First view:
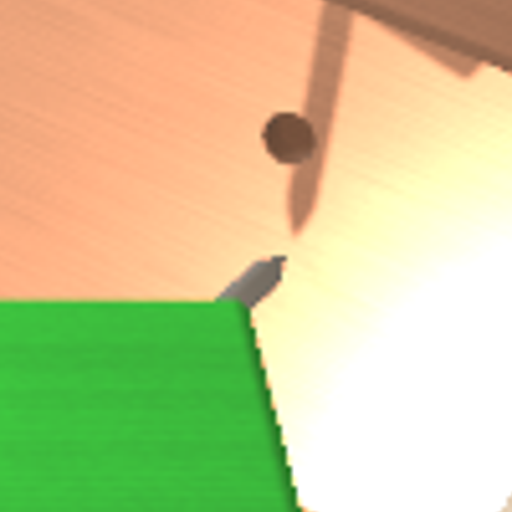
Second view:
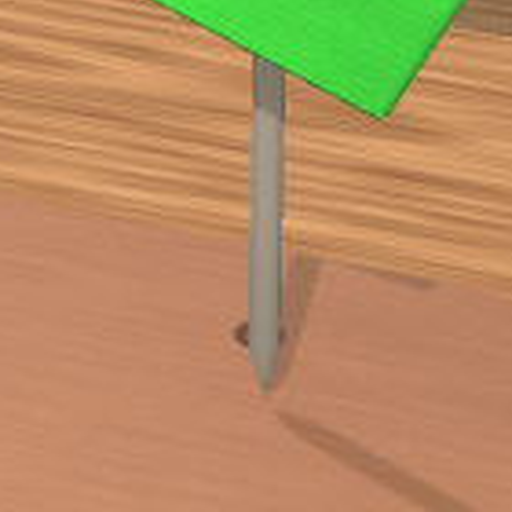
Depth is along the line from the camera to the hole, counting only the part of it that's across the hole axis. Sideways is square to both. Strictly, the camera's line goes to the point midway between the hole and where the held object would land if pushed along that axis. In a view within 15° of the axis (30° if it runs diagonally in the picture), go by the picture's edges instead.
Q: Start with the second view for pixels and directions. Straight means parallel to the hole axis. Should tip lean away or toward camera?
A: away

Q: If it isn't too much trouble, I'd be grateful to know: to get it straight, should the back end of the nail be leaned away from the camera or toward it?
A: Toward

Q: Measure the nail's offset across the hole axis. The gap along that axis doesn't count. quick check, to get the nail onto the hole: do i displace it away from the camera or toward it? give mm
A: away from the camera, 10 mm

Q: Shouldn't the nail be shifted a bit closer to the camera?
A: No

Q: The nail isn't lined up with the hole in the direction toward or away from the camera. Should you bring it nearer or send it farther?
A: Farther
